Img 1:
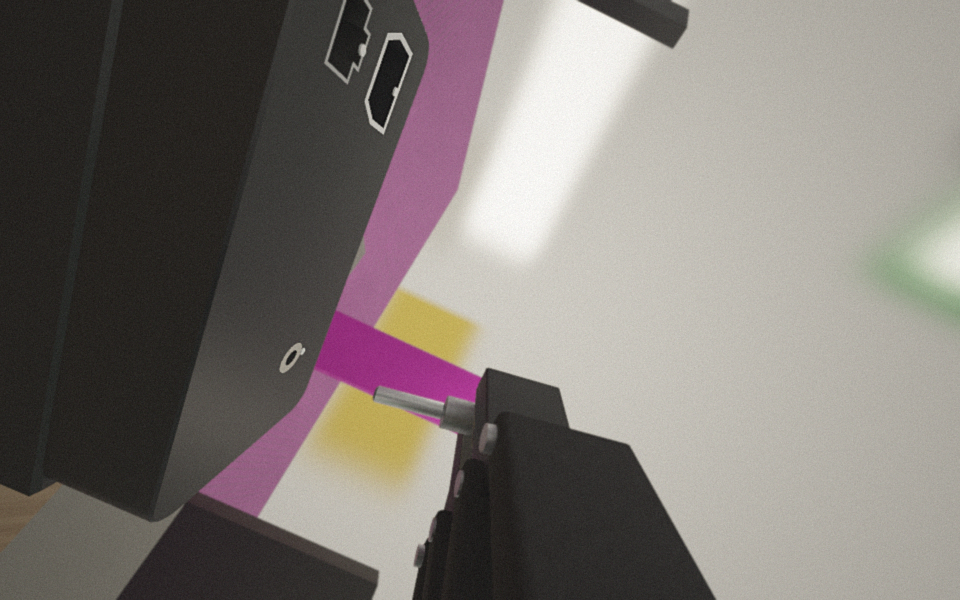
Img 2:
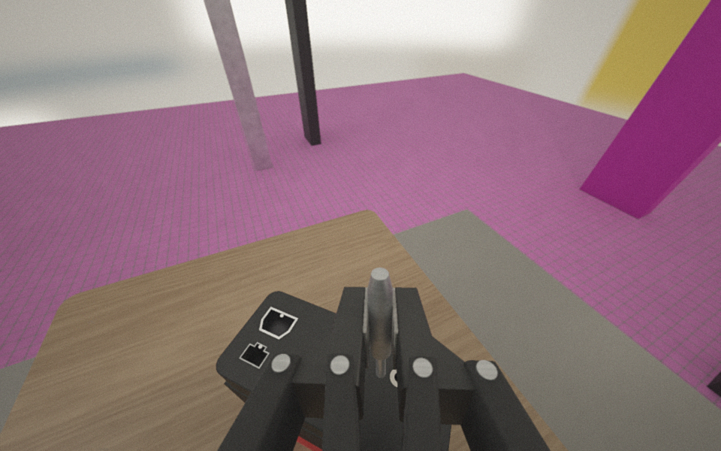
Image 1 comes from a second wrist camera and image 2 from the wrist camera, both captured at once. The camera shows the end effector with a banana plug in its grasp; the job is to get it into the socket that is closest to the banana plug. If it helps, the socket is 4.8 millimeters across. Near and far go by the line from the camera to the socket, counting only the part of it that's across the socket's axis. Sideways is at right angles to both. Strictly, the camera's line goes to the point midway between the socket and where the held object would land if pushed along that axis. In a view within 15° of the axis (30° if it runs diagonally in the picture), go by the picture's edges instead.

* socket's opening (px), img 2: (398, 377)
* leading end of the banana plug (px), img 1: (374, 393)
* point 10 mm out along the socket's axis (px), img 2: (401, 370)
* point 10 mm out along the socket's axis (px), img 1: (323, 372)
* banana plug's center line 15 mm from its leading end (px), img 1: (432, 408)

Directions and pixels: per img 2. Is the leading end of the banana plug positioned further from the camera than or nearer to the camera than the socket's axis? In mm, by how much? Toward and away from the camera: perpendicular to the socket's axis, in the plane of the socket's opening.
nearer, 10.4 mm
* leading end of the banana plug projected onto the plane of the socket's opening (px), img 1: (273, 347)
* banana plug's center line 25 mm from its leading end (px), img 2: (380, 339)
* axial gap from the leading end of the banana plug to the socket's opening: 27.1 mm
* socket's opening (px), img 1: (291, 357)
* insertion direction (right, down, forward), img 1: [-0.91, -0.42, -0.03]

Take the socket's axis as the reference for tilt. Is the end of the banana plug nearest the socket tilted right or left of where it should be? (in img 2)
right
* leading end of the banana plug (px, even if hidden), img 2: (380, 373)

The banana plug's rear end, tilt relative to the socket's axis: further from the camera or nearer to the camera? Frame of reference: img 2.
further

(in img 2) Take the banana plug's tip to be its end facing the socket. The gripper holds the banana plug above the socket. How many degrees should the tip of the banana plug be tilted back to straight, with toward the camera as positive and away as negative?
-7.4°
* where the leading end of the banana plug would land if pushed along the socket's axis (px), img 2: (377, 393)
